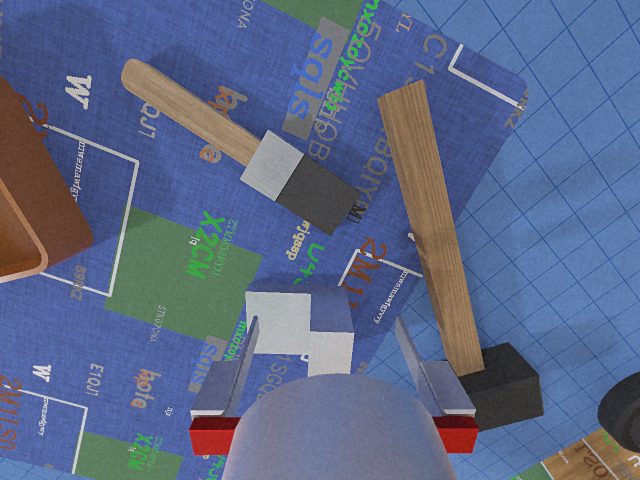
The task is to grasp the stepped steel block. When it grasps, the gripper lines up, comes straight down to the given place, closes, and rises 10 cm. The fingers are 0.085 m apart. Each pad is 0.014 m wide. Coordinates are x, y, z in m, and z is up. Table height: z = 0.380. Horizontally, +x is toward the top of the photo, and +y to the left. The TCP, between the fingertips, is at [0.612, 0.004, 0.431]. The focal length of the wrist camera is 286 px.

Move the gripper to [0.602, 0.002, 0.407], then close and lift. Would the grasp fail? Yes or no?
No
